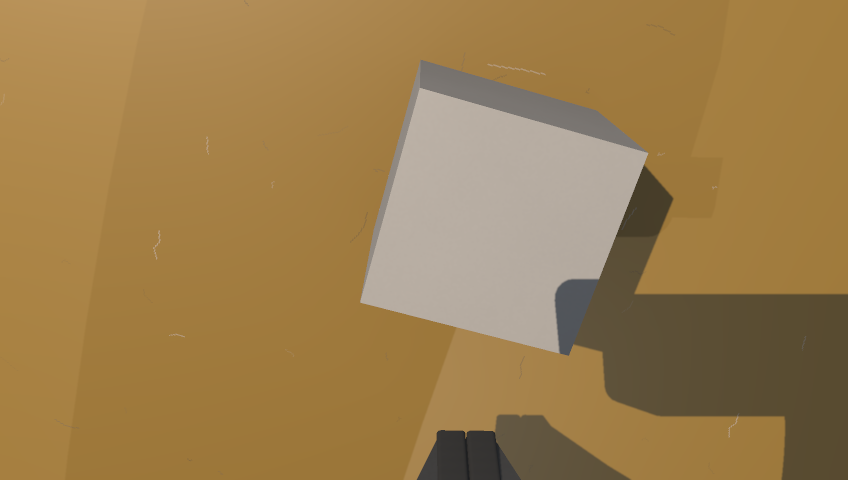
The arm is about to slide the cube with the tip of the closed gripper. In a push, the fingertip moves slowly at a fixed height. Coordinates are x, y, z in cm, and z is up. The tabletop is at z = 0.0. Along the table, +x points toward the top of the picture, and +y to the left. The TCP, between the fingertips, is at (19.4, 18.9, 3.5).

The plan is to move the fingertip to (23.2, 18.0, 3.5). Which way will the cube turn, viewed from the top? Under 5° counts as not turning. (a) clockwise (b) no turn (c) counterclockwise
c

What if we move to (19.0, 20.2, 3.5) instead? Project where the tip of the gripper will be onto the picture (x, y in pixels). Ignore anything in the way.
(405, 462)
